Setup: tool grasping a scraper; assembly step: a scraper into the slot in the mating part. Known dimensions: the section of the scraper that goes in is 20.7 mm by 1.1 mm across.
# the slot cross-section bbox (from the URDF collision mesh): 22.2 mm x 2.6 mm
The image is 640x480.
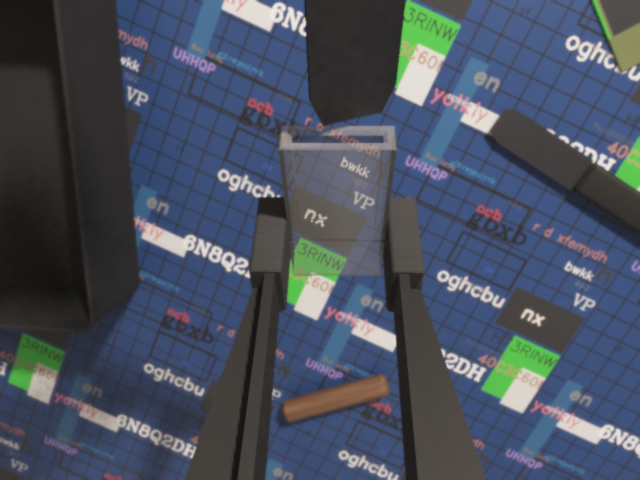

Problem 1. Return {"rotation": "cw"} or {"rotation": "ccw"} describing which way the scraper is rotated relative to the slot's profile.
{"rotation": "ccw"}
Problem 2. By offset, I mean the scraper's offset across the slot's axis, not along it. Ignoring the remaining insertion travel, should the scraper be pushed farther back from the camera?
No.
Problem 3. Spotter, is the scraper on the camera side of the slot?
No
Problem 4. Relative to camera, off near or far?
Far
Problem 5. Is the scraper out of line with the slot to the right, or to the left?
right
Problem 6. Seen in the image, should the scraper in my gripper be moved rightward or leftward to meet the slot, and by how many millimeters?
Leftward, 3.5 mm
